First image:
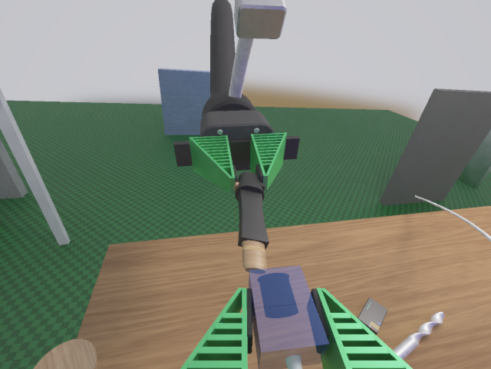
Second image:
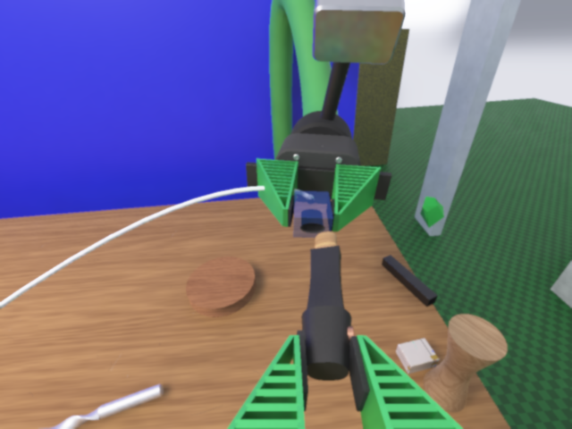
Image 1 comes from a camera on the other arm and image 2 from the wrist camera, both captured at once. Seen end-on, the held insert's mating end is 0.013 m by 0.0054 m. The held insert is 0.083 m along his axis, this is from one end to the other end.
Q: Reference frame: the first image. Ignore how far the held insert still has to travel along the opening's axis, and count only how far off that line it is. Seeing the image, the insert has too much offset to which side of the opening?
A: The left

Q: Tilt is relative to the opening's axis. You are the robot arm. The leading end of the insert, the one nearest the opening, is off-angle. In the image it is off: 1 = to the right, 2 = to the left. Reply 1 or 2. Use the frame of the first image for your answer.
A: 2

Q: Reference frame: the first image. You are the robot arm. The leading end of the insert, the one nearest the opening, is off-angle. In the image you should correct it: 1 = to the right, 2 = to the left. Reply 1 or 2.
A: 1

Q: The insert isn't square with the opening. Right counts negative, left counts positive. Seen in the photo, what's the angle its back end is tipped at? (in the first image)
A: -5°
